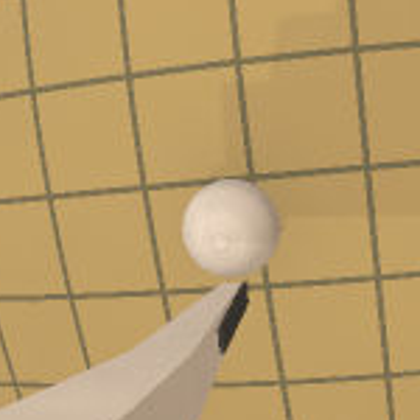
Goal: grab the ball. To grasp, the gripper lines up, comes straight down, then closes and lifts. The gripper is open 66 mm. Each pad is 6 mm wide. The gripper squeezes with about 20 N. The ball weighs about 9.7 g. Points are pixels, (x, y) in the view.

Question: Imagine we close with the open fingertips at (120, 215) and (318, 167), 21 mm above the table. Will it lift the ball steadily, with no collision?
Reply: No
